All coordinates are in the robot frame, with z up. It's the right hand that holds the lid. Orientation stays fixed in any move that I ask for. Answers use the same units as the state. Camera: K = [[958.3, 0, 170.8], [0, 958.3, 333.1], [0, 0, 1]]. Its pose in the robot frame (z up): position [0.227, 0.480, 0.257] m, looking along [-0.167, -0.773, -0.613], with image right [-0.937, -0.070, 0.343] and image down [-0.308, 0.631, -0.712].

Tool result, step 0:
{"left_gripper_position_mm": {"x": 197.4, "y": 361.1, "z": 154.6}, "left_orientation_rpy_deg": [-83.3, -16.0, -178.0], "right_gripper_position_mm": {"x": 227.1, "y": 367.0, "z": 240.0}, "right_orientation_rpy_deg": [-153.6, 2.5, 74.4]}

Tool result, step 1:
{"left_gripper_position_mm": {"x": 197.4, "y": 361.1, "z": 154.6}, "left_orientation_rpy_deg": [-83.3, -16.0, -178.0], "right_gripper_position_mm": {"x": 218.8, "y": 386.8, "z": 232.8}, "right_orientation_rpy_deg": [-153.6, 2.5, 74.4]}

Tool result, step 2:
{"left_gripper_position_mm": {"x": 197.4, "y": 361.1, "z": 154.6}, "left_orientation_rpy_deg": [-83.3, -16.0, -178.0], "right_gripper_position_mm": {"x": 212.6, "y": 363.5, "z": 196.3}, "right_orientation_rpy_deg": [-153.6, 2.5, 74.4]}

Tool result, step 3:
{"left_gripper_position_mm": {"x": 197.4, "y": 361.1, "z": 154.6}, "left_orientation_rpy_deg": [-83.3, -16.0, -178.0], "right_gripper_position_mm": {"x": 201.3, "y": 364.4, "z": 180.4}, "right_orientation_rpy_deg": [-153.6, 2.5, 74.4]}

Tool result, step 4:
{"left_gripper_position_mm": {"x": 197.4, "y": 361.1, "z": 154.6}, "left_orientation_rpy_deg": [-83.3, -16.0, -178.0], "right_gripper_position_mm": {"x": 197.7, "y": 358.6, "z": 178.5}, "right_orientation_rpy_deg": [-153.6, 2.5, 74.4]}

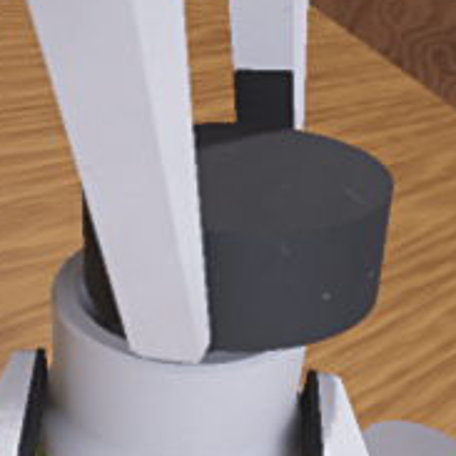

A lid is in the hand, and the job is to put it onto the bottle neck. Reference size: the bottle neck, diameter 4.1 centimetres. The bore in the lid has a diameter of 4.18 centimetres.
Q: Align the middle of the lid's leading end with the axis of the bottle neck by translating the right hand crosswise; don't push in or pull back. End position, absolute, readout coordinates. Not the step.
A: {"x": 204.6, "y": 357.9, "z": 176.4}

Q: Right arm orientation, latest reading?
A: [-153.6, 2.5, 74.4]
